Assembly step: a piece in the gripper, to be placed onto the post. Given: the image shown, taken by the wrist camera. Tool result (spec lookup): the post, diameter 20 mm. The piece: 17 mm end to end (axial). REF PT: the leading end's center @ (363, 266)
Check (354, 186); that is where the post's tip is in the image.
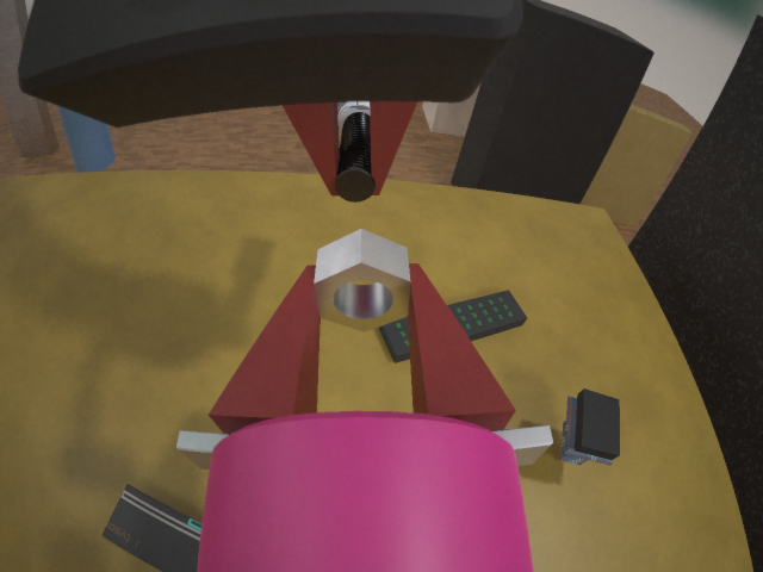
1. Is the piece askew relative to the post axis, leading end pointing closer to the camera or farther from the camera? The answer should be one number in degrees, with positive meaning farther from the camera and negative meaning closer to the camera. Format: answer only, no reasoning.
-1
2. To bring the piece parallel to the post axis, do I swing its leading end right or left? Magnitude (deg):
1 deg right
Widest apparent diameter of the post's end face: 38 px
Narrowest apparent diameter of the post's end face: 32 px
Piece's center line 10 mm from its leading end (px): (363, 285)
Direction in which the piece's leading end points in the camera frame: [-0.03, -0.74, 0.67]
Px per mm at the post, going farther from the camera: 1.8
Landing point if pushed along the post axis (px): (365, 187)
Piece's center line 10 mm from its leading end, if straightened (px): (362, 285)
